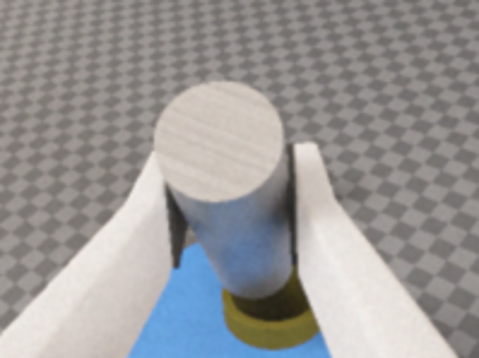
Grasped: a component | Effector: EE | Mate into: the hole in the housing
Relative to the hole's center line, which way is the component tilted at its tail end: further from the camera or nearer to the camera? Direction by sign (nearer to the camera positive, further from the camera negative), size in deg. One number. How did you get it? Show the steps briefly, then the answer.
If it were straight, the component would be seen about 50° from end-on
It's seen about 14° from end-on
Its tail end leans 50 - 14 = 36° nearer to the camera, so its tip points further from the camera
=> 36
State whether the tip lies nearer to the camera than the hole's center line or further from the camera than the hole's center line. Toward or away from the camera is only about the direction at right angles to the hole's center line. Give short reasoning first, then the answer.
Tip at (253, 258), hole at (273, 290)
Gap along the axis ≈ 8.6 mm
Pushed straight in, it lands at (254, 280)
Its miss has a component of 11.5 px further from the camera
Scale that way ≈ 2.19 px/mm
Offset = 11.5 / 2.19 = 5.3 mm
=> Further
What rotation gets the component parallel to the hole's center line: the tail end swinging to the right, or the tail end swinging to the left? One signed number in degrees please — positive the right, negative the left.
3
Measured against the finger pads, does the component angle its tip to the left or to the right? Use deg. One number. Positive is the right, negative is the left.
2
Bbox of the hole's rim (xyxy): [230, 262, 317, 322]
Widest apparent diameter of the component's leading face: 80 px
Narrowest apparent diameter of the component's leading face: 77 px
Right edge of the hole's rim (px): (317, 288)
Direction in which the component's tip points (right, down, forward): [0.09, 0.34, 0.94]
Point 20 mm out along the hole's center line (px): (271, 239)
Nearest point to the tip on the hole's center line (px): (272, 269)
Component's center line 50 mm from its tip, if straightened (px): (244, 115)
